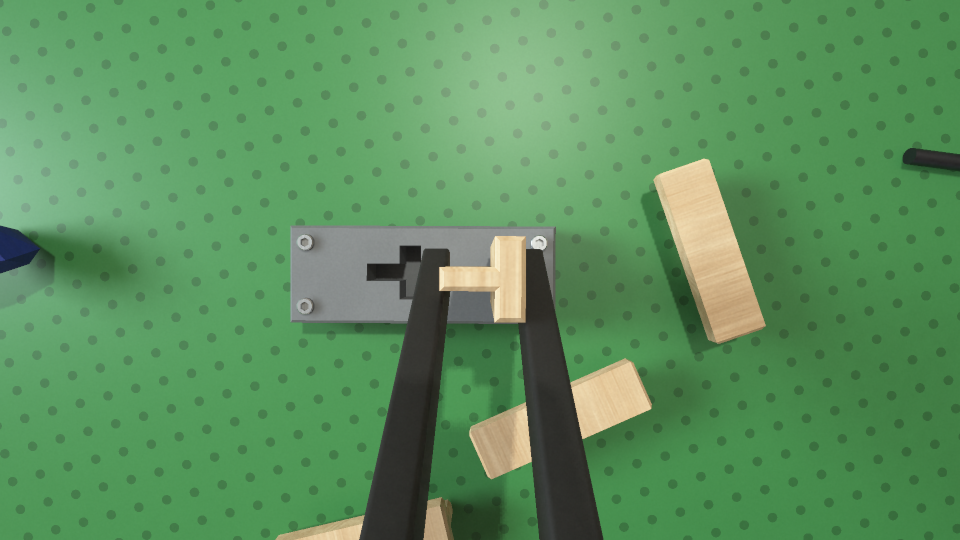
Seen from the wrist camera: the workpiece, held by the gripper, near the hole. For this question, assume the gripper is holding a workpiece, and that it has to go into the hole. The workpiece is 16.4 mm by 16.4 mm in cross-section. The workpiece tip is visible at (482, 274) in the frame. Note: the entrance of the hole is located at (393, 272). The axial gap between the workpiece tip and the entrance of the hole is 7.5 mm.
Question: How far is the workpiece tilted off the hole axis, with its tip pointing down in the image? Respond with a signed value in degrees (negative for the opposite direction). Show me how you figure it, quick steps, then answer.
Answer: Tip at (482, 274)
50 mm back along its center line: (482, 278)
If it were straight, that would be at (482, 278)
The difference has a component of 0.0 px down in the image
At about 4.94 px/mm, that's 0.0 / 4.94 = 0.0 mm
Its back end leans asin(0.0 / 50) = 0° that way
Final answer: 0

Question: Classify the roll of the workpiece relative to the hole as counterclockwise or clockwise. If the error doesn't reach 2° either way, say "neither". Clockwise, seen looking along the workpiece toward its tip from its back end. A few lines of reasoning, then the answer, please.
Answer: Across its tip, its midline runs from (458, 273) to (506, 274)
Matched to the hole, that would run from (458, 273) to (506, 274)
So it's rolled about 0°
Final answer: neither

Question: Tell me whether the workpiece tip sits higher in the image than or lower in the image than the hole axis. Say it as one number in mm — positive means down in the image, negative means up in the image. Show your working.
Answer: Tip at (482, 274), hole at (393, 272)
Gap along the axis ≈ 7.5 mm
Pushed straight in, it lands at (482, 273)
Its miss has a component of 1.4 px down in the image
Scale that way ≈ 3.13 px/mm
Offset = 1.4 / 3.13 = 0.4 mm
Final answer: 0.4
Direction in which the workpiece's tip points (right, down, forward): [0.01, -0.01, 1.00]
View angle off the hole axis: 10°
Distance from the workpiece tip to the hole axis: 28.4 mm
